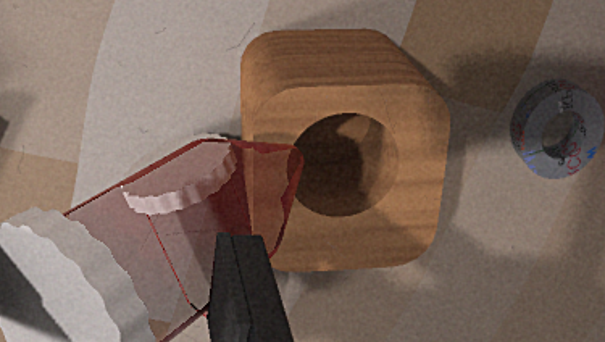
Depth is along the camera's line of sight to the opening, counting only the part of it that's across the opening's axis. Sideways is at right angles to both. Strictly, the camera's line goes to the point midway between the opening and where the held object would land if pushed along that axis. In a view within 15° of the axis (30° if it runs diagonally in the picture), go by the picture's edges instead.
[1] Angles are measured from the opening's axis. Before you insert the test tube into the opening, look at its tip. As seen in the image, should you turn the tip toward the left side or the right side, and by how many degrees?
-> The left side, 36 degrees
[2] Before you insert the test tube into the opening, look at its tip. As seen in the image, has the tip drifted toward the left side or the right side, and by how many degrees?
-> The right side, 36 degrees
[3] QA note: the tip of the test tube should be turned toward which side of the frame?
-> Left
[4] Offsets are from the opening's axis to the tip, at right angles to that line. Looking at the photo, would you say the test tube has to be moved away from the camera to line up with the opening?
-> Yes
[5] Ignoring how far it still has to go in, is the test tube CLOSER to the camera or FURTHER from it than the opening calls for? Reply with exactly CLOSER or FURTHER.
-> CLOSER
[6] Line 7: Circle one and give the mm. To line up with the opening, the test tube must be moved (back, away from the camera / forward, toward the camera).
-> Back, away from the camera, 15.1 mm
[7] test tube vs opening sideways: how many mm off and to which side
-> 11.2 mm, left
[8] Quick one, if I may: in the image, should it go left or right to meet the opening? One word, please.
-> right
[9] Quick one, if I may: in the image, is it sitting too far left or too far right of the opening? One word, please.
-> left
